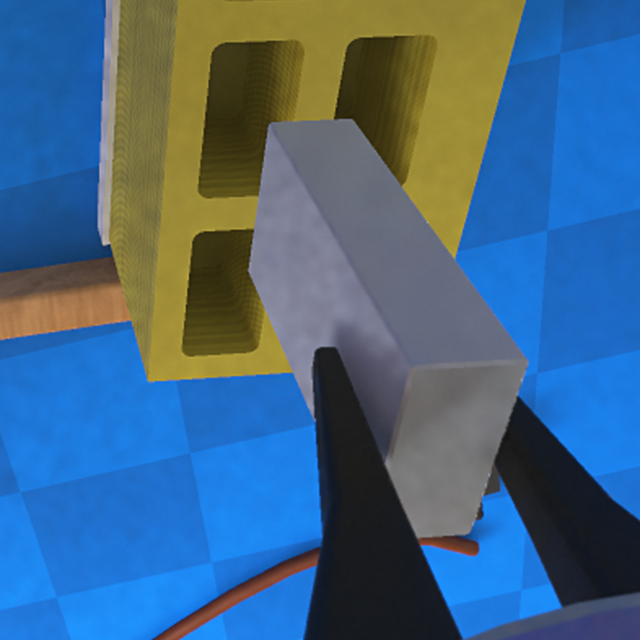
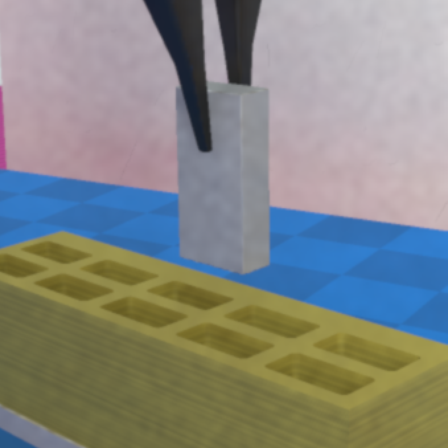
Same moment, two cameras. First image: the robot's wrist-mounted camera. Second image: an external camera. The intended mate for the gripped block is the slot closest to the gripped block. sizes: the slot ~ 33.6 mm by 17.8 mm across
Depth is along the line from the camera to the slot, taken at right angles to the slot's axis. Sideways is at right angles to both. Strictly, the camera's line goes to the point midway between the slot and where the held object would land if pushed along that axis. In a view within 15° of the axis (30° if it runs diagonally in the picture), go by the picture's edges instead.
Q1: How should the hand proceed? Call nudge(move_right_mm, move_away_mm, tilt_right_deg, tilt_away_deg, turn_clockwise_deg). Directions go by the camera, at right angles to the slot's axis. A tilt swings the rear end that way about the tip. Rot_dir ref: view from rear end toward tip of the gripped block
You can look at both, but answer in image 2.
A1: nudge(-0.1, -1.0, 0, 0, 0)
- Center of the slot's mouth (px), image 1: [249, 122]
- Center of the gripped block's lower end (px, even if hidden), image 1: [298, 198]
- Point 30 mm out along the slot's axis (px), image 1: [294, 203]
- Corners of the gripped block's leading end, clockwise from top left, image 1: [270, 123], [350, 119], [323, 266], [250, 270]
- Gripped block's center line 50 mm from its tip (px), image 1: [407, 392]
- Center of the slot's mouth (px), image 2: [224, 339]
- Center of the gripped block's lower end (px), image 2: [224, 261]
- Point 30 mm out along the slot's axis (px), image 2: [223, 260]
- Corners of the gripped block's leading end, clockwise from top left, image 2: [180, 257], [206, 248], [268, 265], [243, 274]
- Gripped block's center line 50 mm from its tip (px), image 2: [221, 122]
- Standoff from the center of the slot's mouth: 29.3 mm
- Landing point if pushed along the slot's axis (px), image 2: [224, 338]
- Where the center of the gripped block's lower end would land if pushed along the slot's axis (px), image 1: [253, 119]
